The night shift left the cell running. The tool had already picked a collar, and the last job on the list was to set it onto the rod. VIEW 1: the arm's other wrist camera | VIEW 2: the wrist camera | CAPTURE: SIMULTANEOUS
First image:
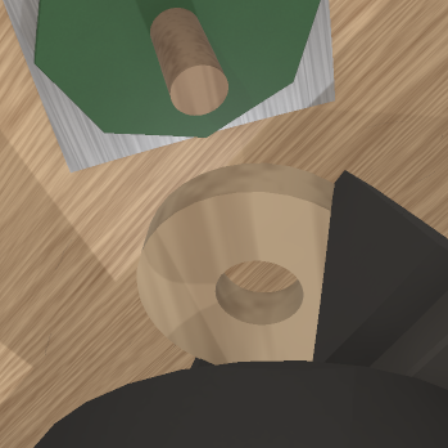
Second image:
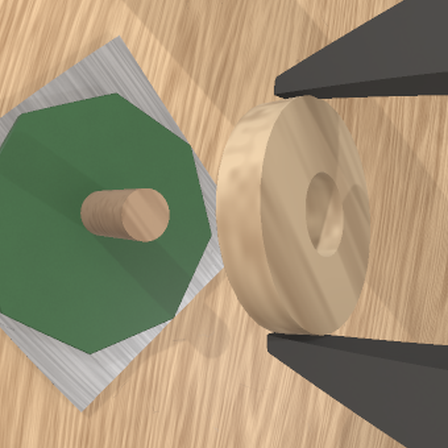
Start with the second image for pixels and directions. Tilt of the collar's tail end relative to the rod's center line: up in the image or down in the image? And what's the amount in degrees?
Up, 5 degrees

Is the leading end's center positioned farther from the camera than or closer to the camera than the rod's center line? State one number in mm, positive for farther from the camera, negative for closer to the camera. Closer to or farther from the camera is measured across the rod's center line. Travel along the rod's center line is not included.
0.5

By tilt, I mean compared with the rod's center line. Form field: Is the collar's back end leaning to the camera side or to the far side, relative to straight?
The back end leans 20° to the far side.
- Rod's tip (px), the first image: (199, 90)
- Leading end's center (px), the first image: (262, 262)
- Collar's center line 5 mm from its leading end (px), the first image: (260, 279)
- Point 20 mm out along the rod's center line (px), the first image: (217, 134)
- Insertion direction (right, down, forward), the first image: [-0.22, -0.71, 0.67]
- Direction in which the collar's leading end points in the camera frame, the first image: [0.12, -0.65, 0.75]
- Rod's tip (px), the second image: (145, 214)
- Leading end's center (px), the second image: (285, 217)
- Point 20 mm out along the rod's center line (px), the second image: (179, 216)
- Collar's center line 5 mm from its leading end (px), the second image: (307, 215)
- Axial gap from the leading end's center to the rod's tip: 61.6 mm
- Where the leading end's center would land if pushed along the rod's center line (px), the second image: (147, 212)
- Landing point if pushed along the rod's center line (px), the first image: (196, 92)
